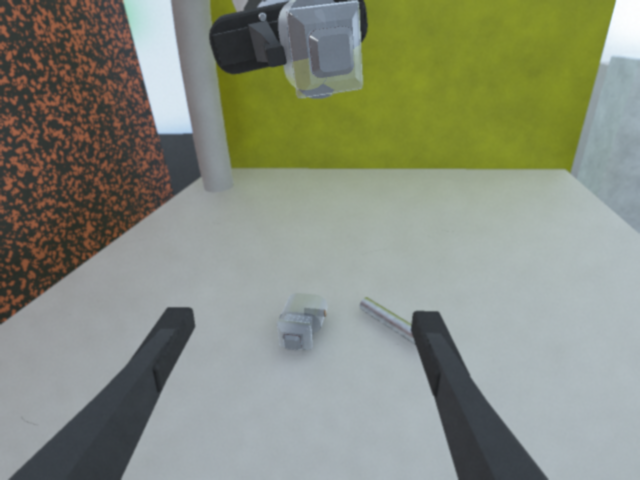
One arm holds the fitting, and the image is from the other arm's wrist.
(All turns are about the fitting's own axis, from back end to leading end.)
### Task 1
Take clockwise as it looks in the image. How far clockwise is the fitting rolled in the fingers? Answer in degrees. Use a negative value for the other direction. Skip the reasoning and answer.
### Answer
+4.5
